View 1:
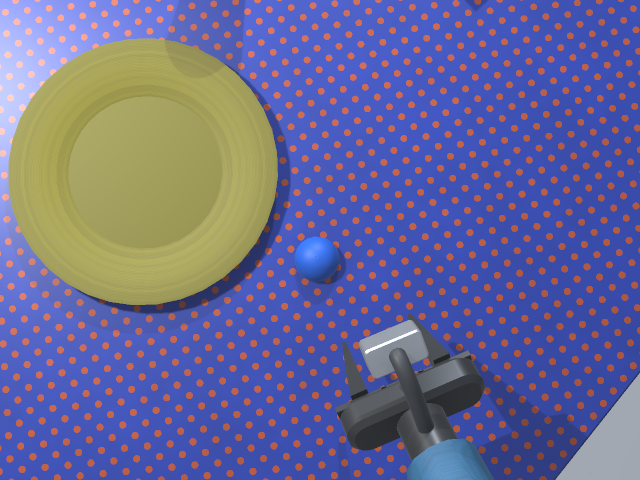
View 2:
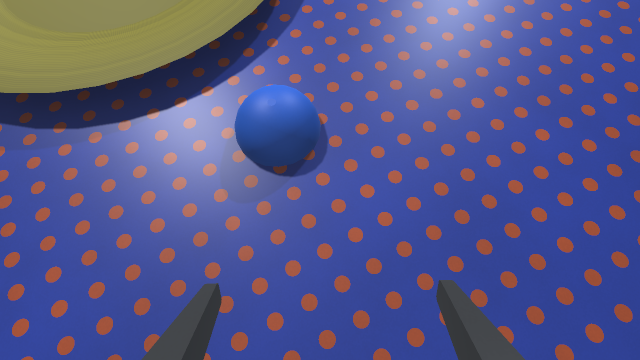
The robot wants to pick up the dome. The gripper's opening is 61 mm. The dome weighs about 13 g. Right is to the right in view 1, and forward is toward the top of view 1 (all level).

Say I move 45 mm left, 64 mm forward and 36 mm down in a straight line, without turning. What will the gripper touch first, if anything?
Nothing
